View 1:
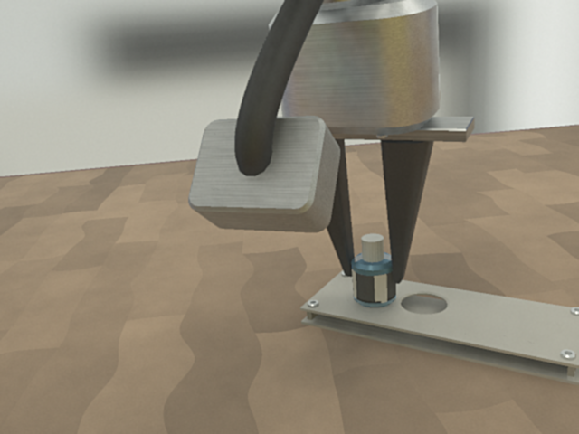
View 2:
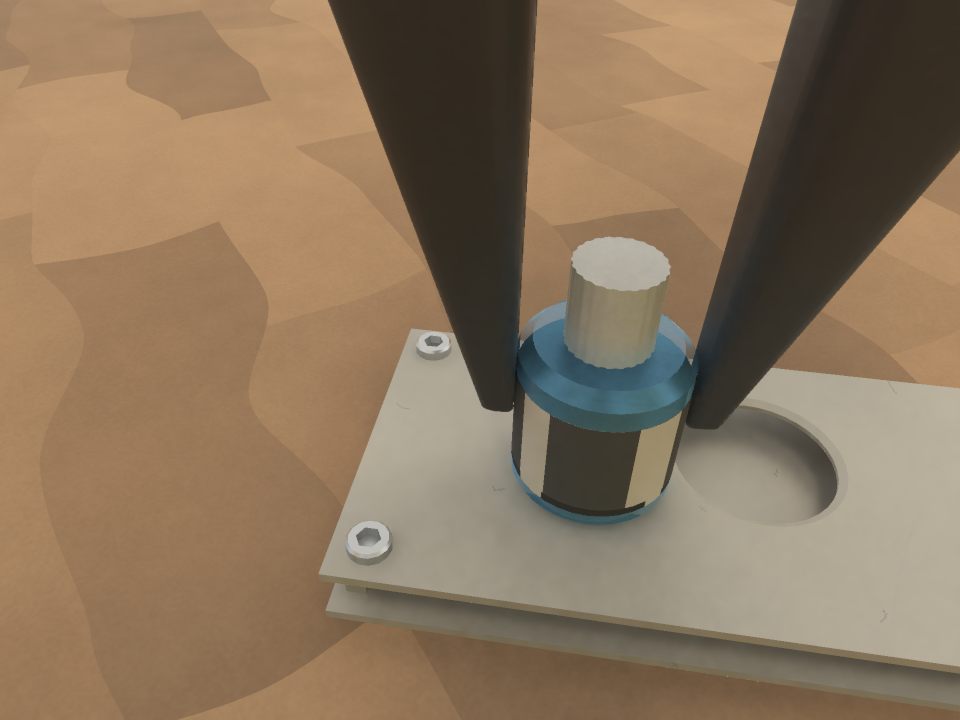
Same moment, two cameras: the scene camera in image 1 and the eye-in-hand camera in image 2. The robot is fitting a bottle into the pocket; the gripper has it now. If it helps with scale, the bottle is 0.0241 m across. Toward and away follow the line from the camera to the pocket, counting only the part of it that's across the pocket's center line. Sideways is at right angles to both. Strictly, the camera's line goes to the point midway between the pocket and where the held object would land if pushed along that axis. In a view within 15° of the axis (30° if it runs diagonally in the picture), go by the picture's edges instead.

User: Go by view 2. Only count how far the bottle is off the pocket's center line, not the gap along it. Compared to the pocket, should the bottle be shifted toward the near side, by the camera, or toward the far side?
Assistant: Toward the far side, 13 mm.
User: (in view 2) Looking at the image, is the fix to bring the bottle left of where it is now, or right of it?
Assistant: The fix is to bring it right.
